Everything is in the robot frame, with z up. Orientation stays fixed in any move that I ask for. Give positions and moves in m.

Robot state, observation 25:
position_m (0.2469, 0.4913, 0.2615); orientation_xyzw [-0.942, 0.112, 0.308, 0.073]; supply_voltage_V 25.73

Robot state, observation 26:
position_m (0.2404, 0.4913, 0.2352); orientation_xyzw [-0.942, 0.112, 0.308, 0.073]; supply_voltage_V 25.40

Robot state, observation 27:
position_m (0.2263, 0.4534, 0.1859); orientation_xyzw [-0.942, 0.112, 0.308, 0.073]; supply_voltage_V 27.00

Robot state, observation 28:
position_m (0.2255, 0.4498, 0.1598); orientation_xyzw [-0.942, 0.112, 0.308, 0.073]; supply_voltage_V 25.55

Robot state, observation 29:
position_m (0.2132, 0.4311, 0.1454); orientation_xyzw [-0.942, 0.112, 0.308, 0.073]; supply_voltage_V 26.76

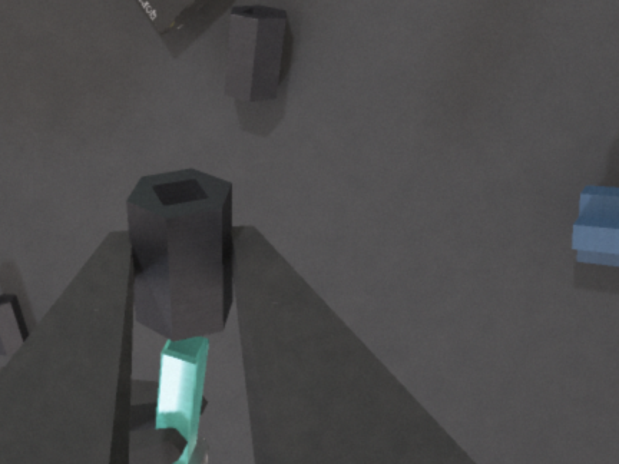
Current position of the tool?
(0.2132, 0.4311, 0.1454)
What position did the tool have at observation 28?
(0.2255, 0.4498, 0.1598)
